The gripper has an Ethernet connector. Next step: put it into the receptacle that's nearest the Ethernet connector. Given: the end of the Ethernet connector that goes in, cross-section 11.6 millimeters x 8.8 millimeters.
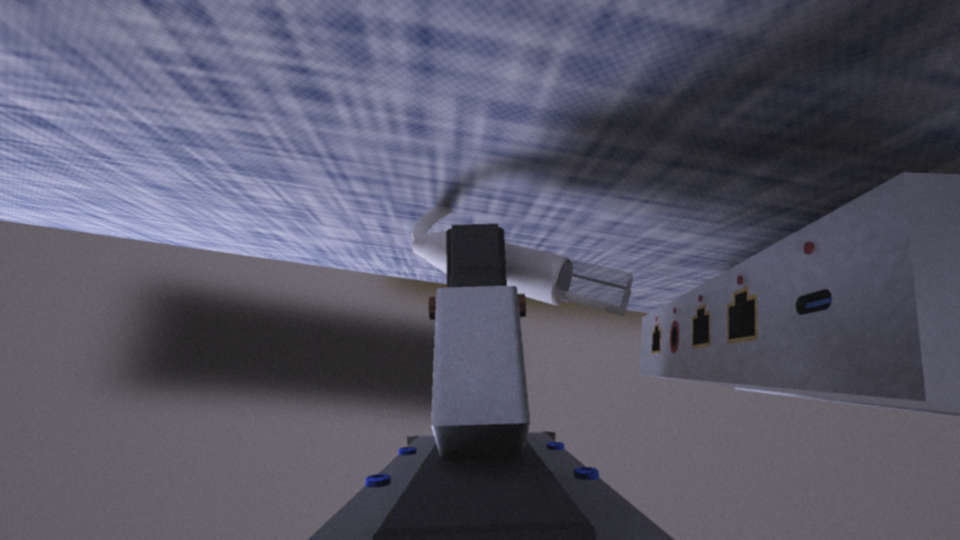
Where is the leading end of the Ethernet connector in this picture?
[626, 298]
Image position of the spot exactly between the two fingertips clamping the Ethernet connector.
[475, 248]
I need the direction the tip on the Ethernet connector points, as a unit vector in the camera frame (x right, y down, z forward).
[0.86, 0.23, -0.46]
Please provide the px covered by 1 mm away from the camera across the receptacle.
2.1
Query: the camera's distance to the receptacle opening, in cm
10.1 cm
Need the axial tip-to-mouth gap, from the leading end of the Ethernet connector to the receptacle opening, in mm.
22.8 mm
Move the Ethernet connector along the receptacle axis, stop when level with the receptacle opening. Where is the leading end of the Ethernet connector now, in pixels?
[735, 308]
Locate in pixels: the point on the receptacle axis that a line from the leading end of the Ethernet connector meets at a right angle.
[627, 308]
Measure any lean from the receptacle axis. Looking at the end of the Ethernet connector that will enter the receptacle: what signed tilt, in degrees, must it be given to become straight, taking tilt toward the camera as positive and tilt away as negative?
-16°
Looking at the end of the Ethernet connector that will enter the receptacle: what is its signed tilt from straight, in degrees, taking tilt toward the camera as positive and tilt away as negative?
16°
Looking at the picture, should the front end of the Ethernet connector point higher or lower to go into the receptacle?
higher
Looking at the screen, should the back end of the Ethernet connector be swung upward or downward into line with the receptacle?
downward
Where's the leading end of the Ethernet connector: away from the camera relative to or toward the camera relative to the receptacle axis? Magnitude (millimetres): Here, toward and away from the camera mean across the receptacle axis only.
Away, 3.2 mm
